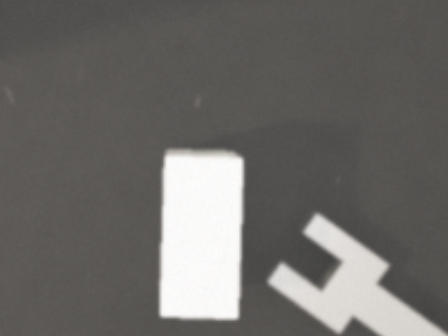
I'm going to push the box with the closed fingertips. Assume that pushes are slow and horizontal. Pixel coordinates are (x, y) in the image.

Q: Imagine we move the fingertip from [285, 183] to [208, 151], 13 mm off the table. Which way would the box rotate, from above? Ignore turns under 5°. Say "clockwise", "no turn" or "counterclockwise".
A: counterclockwise

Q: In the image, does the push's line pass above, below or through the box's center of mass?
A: Above it

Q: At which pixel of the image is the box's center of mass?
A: [199, 227]

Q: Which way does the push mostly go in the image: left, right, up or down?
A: left
